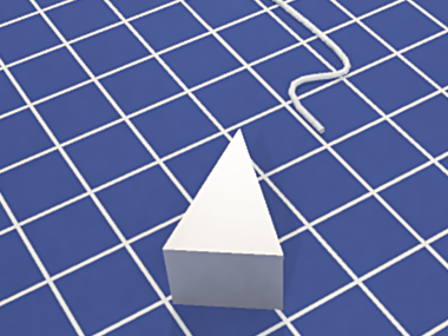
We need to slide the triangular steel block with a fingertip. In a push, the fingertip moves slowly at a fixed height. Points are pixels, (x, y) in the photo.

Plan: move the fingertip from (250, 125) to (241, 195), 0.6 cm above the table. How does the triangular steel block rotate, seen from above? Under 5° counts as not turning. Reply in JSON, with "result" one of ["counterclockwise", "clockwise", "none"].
{"result": "none"}
